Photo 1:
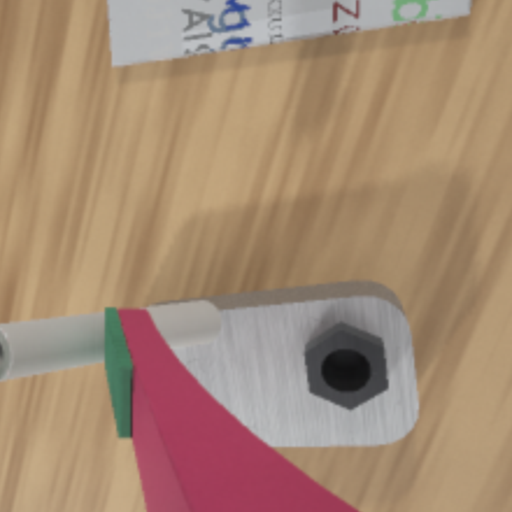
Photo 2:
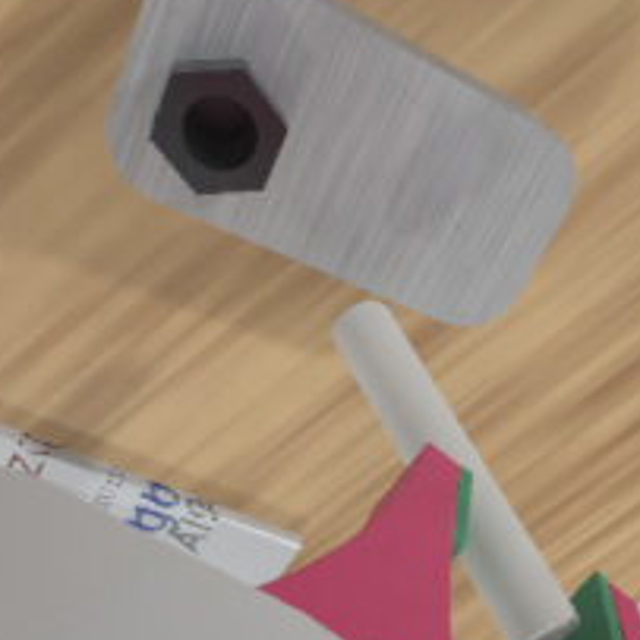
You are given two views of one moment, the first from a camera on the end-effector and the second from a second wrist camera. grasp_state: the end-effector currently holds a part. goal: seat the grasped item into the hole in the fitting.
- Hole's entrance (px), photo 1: [345, 370]
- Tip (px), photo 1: [203, 321]
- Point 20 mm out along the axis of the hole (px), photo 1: [346, 399]
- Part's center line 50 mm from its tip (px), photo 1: [55, 344]
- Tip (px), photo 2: [361, 325]
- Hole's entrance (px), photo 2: [219, 134]
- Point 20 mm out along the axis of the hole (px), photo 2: [220, 173]
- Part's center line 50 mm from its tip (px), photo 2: [498, 554]
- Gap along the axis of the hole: 8 mm
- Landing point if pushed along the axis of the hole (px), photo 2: [356, 306]
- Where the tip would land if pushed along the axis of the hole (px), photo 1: [208, 314]

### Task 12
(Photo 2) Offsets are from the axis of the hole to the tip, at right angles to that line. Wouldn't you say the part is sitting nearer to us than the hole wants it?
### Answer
No

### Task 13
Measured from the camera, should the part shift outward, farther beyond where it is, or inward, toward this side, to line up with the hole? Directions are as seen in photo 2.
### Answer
Inward

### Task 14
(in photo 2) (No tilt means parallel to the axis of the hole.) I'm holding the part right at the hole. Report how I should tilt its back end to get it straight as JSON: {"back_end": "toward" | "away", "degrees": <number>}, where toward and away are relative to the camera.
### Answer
{"back_end": "toward", "degrees": 24}

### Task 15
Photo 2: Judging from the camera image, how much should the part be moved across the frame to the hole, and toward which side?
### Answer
17 mm toward the left

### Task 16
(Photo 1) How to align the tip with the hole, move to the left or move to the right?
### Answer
Right

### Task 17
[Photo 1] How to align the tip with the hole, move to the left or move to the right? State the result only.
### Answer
Right

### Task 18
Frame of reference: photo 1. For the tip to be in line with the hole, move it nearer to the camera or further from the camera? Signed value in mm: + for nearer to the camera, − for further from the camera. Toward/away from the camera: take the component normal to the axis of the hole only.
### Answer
-5

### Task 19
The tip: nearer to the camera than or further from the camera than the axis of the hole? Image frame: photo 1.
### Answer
Nearer

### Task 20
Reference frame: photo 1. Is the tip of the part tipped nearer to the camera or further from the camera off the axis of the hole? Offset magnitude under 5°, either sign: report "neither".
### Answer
neither
